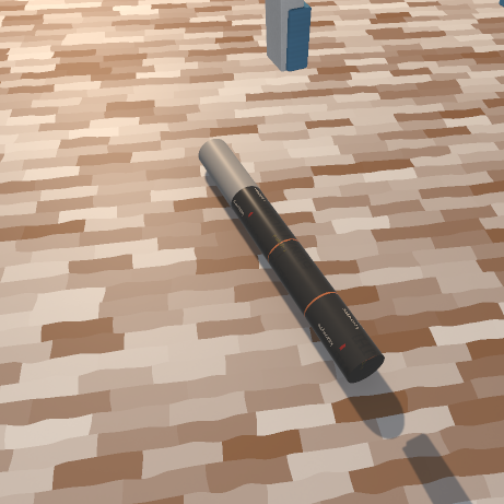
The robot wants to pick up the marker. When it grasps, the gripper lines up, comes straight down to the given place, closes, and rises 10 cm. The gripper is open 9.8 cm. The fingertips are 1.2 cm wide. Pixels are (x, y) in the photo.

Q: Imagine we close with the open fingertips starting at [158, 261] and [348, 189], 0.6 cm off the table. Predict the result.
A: It's held firmly, and lifts cleanly.
